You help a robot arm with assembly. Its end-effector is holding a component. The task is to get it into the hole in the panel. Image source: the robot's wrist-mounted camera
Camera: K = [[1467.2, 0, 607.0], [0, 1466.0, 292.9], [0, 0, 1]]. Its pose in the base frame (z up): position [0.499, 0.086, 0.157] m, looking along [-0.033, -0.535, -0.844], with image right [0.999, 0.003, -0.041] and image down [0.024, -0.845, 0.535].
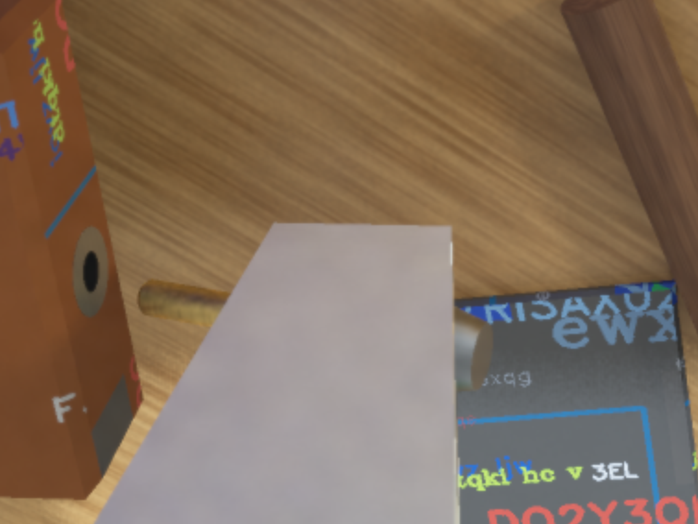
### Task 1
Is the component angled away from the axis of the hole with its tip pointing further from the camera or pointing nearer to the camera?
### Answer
Further
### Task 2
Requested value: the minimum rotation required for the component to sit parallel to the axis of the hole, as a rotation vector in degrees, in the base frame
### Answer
[0, 12, 2]
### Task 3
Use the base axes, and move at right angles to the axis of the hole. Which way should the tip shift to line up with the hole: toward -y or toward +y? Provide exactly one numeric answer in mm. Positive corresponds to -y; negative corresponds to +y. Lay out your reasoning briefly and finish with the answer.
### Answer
Move toward the bottom of the picture ≈ -2.5 mm, along [0.00, -0.84, 0.54]
Move further from the camera ≈ -7.3 mm, along [0.00, -0.54, -0.84]
y: -2.5 × -0.84 + -7.3 × -0.54 = 6.0 mm
Answer: -6.0
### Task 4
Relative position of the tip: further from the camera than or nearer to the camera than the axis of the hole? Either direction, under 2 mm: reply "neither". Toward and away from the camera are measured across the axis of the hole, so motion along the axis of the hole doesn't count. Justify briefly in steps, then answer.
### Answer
Tip at [144, 296], hole at [90, 271]
Gap along the axis ≈ 3.1 mm
Pushed straight in, it lands at [116, 295]
Its miss has a component of 26.2 px further from the camera
Scale that way ≈ 3.57 px/mm
Offset = 26.2 / 3.57 = 7.3 mm
Answer: Further
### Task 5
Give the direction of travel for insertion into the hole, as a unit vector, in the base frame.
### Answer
[-1.00, 0.00, 0.00]
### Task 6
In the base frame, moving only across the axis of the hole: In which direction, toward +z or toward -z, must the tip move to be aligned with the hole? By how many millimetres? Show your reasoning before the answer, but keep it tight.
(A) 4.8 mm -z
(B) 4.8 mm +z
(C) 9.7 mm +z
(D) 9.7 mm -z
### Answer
Move toward the bottom of the picture ≈ -2.5 mm, along [0.00, -0.84, 0.54]
Move further from the camera ≈ -7.3 mm, along [0.00, -0.54, -0.84]
z: -2.5 × 0.54 + -7.3 × -0.84 = 4.8 mm
Answer: B
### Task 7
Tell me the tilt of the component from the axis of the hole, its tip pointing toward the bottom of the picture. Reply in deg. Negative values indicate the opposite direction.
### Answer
-8
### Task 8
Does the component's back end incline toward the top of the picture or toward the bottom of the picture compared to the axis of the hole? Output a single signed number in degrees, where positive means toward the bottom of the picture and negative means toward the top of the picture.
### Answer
8
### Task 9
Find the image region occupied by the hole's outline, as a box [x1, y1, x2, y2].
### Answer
[82, 250, 98, 292]
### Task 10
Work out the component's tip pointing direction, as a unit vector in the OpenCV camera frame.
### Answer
[-0.97, -0.16, 0.20]
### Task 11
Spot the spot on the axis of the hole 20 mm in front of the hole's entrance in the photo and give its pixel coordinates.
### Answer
[283, 276]
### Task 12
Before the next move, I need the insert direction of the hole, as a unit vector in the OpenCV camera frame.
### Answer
[-1.00, -0.02, 0.03]
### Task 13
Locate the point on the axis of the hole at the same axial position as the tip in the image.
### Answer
[120, 272]
